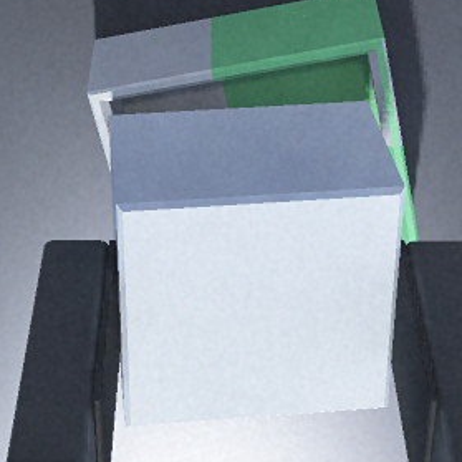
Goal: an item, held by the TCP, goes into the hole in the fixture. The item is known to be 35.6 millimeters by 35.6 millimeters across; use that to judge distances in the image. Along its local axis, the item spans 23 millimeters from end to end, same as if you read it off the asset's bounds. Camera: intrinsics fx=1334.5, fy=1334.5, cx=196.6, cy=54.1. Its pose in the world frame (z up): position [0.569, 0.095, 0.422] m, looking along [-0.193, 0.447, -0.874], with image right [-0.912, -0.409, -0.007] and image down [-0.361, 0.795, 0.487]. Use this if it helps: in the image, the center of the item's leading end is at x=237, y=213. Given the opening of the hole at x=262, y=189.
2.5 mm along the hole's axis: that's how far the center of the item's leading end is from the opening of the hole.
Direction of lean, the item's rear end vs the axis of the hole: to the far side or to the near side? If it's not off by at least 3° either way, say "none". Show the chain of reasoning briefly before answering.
Leading end at x=237, y=213
20 mm back along its center line: x=257, y=300
If it were straight, that would be at x=240, y=304
The difference has a component of 2.6 px to the near side
At about 6.03 px/mm, that's 2.6 / 6.03 = 0.4 mm
Its rear end leans asin(0.4 / 20) = 1° that way, so its leading end points to the far side
Answer: none
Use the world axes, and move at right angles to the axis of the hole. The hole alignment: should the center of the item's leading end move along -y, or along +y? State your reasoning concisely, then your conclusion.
Move right ≈ 3.8 mm, along [-0.89, -0.46, 0.00]
Move to the far side ≈ -2.3 mm, along [-0.46, 0.89, 0.00]
y: 3.8 × -0.46 + -2.3 × 0.89 = -3.8 mm
Answer: -y
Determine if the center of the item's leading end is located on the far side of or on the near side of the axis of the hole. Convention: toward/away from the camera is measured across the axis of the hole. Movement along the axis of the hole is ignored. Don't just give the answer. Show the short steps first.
Leading end at x=237, y=213, hole at x=262, y=189
Gap along the axis ≈ 2.5 mm
Pushed straight in, it lands at x=237, y=203
Its miss has a component of 13.4 px to the far side
Scale that way ≈ 5.7 px/mm
Offset = 13.4 / 5.7 = 2.4 mm
Answer: far side
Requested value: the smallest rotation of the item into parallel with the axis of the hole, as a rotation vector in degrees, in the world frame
[-4, 5, 0]
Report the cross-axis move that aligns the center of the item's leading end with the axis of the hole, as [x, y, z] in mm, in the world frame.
[-2.3, -3.8, 0.0]
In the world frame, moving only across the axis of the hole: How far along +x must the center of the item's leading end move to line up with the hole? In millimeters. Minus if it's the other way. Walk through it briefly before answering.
Move right ≈ 3.8 mm, along [-0.89, -0.46, 0.00]
Move to the far side ≈ -2.3 mm, along [-0.46, 0.89, 0.00]
x: 3.8 × -0.89 + -2.3 × -0.46 = -2.3 mm
Answer: -2.3
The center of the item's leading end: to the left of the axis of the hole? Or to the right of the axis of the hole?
left
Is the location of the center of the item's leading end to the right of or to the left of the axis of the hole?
left
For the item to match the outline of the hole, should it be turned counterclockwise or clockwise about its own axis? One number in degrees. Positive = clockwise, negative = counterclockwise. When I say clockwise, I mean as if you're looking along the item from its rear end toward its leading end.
-12
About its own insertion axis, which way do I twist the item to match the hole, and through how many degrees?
Counterclockwise, through 12 degrees.
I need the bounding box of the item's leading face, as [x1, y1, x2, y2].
[113, 103, 361, 317]
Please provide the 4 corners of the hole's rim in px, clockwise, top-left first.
x=108, y=105, x=369, y=57, x=406, y=267, x=166, y=306
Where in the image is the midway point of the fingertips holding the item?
x=255, y=296
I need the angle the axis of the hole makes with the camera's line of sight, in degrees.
35°
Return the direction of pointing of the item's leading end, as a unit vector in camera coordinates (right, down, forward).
[-0.10, -0.46, 0.88]
